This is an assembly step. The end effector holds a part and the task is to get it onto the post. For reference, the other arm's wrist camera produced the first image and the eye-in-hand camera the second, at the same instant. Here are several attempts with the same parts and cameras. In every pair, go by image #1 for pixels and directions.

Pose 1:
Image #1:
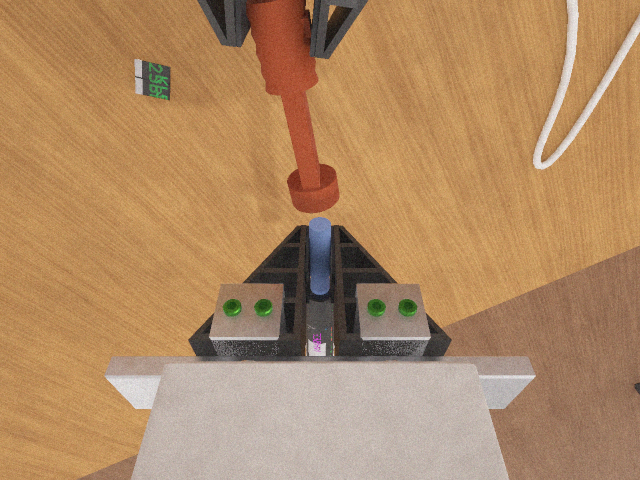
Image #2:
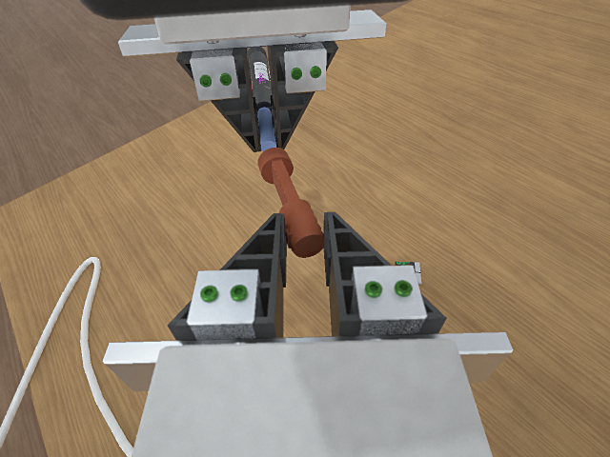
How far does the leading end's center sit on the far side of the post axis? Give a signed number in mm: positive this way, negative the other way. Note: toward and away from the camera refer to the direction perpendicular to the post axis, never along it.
1.2

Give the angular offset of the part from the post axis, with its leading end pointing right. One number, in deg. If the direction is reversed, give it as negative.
9

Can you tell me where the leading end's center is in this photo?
(316, 198)

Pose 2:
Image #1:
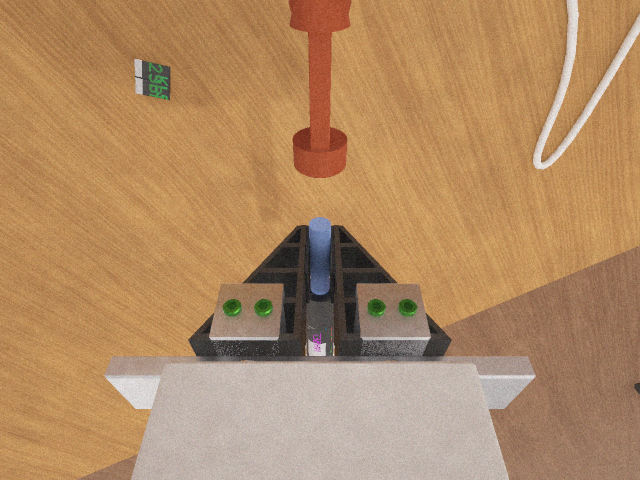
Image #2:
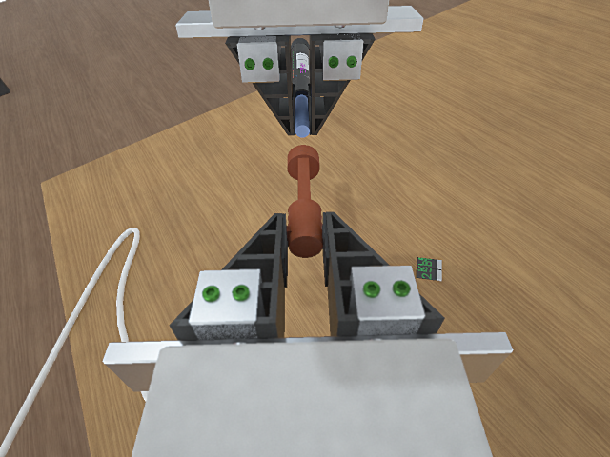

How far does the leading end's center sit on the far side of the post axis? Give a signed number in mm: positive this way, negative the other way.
0.0

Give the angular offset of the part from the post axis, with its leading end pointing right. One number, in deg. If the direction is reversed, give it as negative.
0

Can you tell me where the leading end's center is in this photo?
(319, 164)

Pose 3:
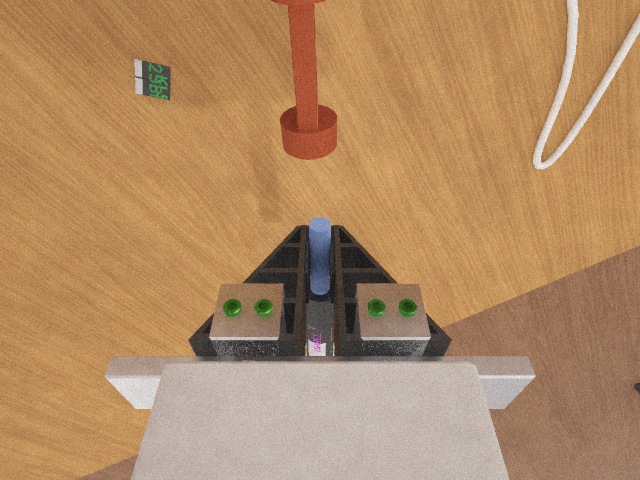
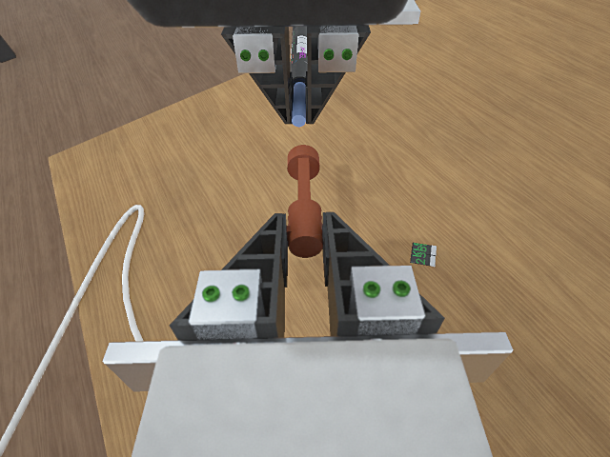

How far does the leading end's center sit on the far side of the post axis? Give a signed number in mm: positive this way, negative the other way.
0.3

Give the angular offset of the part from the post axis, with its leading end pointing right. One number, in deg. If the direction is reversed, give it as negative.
2

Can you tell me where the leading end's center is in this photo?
(310, 144)

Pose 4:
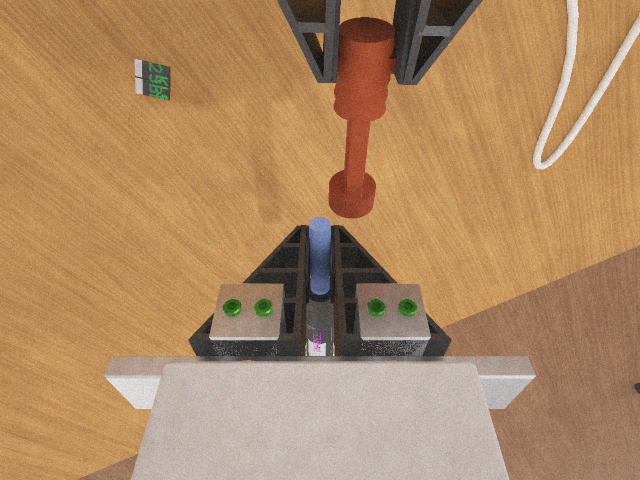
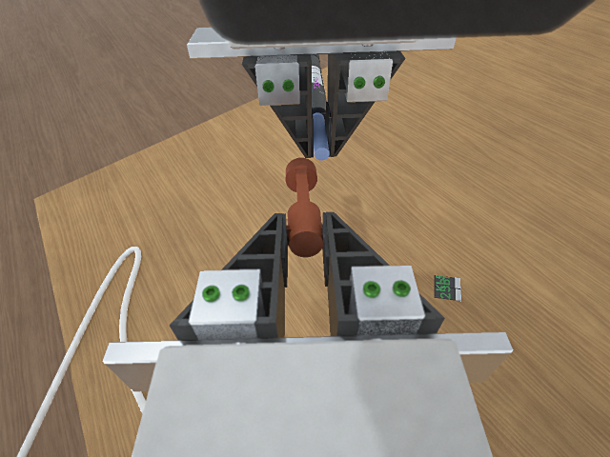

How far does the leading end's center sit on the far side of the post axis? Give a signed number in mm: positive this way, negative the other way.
7.3

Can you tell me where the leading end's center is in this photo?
(350, 202)
